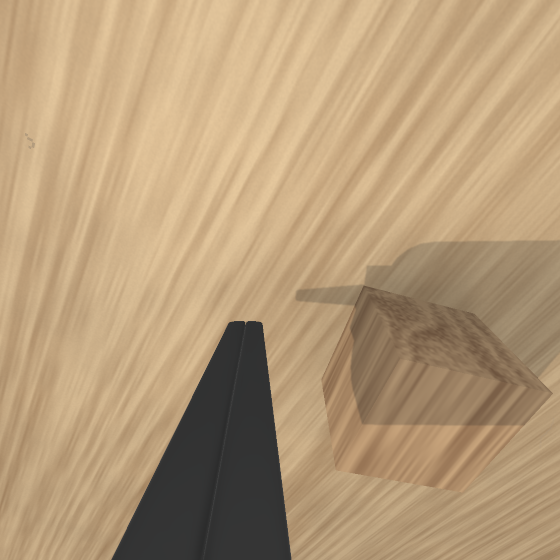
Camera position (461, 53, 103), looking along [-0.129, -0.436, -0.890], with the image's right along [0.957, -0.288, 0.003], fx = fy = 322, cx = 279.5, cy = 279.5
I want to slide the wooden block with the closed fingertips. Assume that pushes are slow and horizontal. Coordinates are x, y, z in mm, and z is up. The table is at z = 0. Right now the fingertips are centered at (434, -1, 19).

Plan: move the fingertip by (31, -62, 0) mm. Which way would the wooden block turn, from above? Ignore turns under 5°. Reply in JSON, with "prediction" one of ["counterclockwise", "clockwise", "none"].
{"prediction": "counterclockwise"}

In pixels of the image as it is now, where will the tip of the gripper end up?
(375, 434)

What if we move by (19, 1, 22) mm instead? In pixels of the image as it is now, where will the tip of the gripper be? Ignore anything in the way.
(310, 356)
